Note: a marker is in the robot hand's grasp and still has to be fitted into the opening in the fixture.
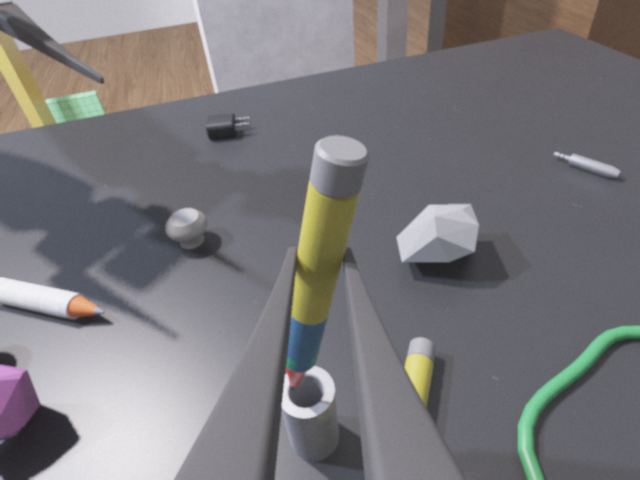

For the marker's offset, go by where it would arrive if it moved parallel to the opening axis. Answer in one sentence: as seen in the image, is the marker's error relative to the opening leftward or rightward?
Its error is leftward.
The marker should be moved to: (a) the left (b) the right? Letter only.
b
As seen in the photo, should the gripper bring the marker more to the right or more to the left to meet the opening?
It should bring it more to the right.
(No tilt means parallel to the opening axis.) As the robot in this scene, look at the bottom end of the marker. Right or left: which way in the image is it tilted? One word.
left
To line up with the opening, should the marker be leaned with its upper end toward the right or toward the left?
Its upper end should be leaned toward the left.
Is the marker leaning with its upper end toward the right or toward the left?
Its upper end is leaning toward the right.
